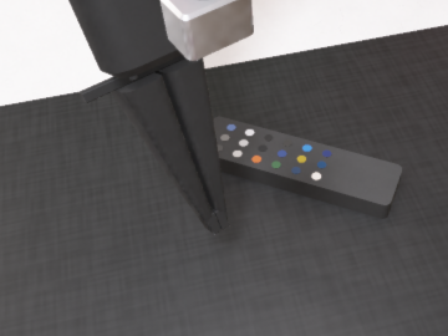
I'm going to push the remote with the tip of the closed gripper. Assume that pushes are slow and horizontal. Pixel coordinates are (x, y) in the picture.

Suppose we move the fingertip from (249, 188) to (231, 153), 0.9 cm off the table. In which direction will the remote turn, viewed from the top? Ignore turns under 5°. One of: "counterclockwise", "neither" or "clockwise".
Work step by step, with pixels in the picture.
In the picture, it goes mostly up.
The center of mass is at (296, 165).
The push's line passes left of the center of mass.
Pushing up, left of the center of mass, turns it clockwise.
Answer: clockwise
